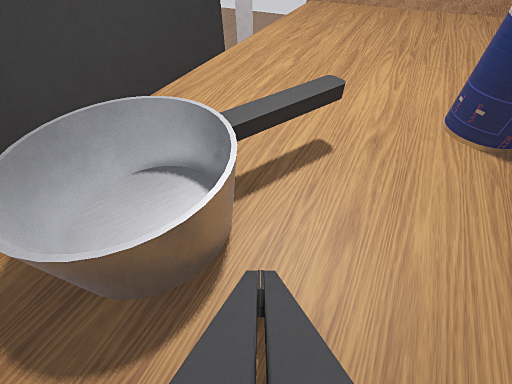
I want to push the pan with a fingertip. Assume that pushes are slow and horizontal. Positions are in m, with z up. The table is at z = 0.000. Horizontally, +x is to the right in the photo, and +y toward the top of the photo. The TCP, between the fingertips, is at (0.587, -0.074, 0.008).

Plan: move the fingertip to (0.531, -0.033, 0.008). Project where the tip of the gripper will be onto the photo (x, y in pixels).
(183, 228)

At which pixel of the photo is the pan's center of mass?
(152, 193)

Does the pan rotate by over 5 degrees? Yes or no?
No

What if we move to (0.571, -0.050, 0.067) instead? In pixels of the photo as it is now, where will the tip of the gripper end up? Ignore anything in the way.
(227, 190)
